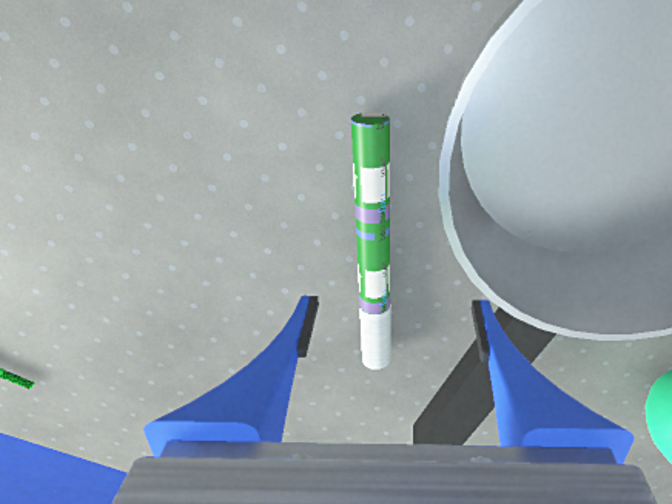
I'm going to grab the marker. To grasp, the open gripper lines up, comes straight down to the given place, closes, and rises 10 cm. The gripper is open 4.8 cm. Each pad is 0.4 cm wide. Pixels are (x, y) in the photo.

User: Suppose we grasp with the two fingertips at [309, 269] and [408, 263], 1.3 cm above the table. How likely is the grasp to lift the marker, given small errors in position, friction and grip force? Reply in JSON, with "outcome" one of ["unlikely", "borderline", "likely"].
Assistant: {"outcome": "borderline"}
